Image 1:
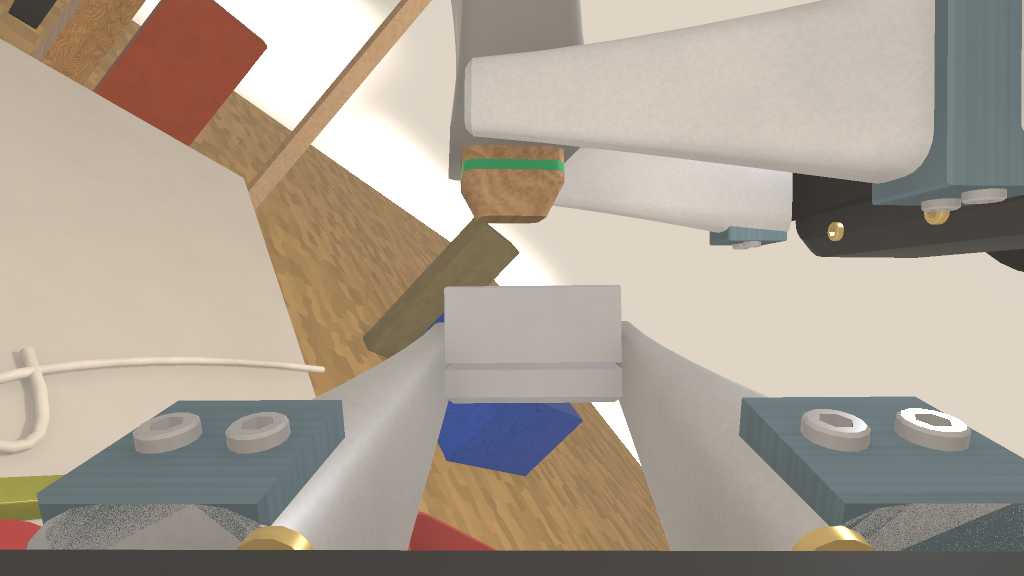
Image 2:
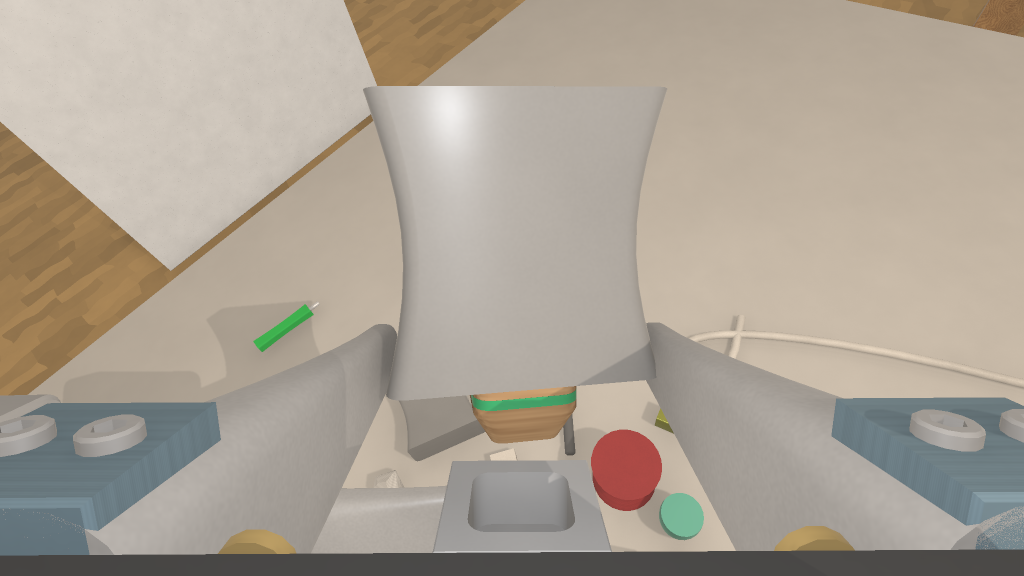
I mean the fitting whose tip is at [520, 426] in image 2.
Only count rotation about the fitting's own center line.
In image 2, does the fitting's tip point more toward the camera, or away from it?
away

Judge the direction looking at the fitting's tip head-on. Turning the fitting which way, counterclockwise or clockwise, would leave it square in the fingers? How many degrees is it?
counterclockwise, 9°

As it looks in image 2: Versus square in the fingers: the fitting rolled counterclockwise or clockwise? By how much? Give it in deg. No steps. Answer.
counterclockwise, 9°
